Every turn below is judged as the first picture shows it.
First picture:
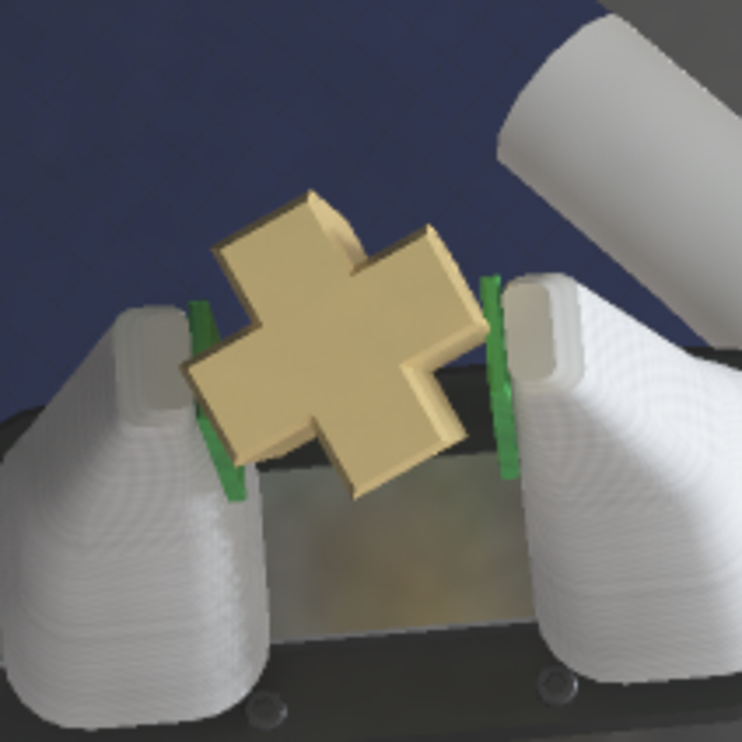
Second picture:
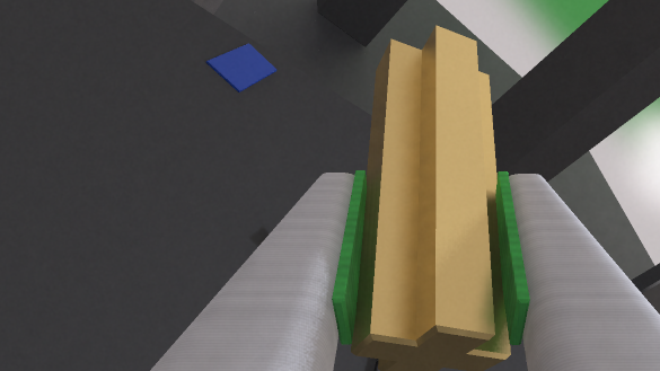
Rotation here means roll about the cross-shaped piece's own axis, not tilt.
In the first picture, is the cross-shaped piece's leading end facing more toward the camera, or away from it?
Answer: toward
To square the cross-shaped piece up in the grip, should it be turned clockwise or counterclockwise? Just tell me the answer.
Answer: clockwise
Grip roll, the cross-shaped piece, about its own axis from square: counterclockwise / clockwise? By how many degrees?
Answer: counterclockwise, 24°
